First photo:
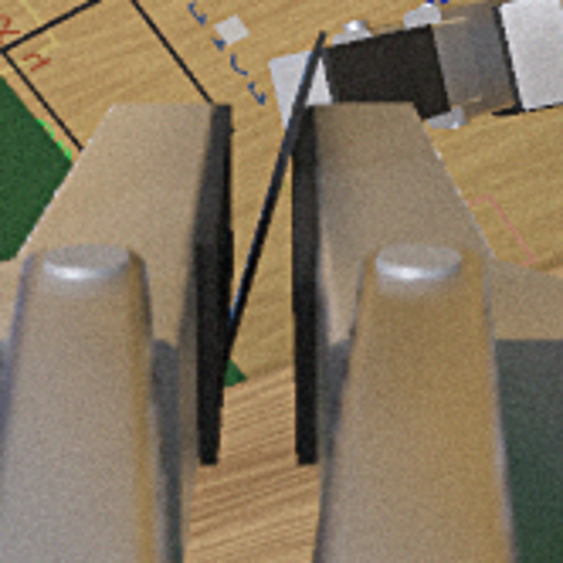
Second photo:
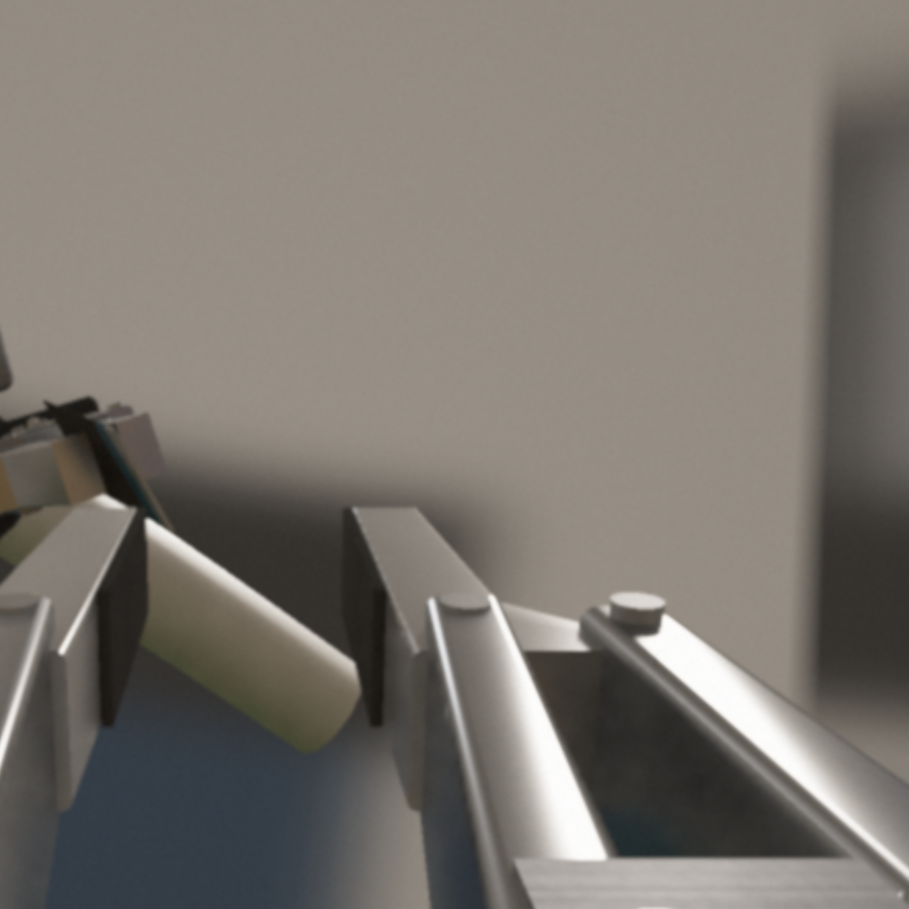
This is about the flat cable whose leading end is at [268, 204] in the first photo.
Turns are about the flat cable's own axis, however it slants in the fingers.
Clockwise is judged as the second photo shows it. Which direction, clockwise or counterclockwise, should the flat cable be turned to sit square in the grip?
clockwise

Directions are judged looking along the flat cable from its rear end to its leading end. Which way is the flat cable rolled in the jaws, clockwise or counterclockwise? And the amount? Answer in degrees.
clockwise, 17 degrees

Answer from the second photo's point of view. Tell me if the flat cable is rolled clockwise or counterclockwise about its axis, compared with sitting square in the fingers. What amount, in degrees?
counterclockwise, 17 degrees

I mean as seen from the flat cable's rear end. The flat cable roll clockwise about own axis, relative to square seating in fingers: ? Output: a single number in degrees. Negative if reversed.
17
